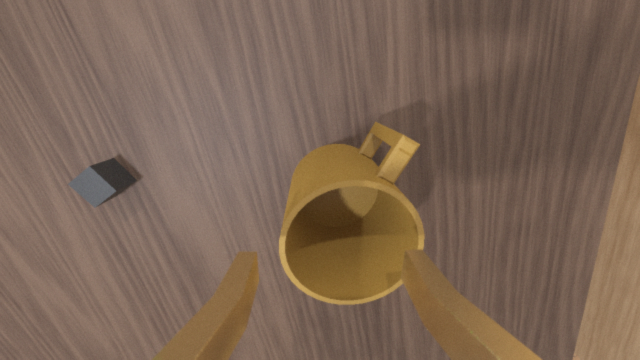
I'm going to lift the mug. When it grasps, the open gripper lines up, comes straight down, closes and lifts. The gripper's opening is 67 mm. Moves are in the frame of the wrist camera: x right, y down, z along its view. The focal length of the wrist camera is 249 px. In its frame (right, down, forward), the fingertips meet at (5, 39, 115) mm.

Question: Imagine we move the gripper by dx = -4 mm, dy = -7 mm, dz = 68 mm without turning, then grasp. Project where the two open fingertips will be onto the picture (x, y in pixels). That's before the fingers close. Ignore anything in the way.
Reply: (276, 224) and (367, 223)

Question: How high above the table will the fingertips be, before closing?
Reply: 62 mm

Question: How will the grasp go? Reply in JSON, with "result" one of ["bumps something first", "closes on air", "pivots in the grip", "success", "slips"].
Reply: {"result": "success"}
